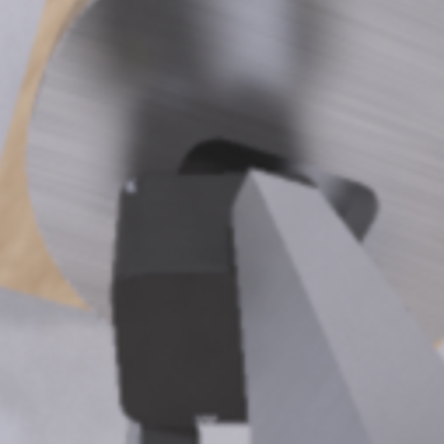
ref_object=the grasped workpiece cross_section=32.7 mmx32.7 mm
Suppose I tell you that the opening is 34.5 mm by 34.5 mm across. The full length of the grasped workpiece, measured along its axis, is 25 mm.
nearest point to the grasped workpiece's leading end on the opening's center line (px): [255, 246]
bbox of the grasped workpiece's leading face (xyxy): [121, 173, 316, 324]
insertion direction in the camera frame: [0.06, -0.58, 0.81]
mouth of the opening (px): [255, 244]
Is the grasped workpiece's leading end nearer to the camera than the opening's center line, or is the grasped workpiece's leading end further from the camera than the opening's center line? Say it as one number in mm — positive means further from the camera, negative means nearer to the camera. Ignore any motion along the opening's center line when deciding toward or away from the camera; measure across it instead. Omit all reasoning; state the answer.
0.8
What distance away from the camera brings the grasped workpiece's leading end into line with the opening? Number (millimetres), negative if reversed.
-0.8
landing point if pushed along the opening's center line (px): [218, 251]
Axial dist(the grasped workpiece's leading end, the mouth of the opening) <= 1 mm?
yes
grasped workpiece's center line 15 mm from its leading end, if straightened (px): [222, 312]
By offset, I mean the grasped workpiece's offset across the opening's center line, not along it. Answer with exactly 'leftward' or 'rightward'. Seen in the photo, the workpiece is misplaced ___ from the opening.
leftward
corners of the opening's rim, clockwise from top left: [195, 129], [390, 192], [303, 339], [126, 292]
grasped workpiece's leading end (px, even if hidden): [218, 253]
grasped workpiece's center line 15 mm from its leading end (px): [222, 312]
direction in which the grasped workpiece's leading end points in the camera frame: [0.06, -0.58, 0.81]
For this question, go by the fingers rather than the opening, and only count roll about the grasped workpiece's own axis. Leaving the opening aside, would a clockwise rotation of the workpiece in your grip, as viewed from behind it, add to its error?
No
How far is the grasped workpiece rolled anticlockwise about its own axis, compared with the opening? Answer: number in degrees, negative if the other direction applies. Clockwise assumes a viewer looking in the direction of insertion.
21
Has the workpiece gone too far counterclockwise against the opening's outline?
Yes
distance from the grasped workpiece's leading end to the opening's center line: 6.4 mm
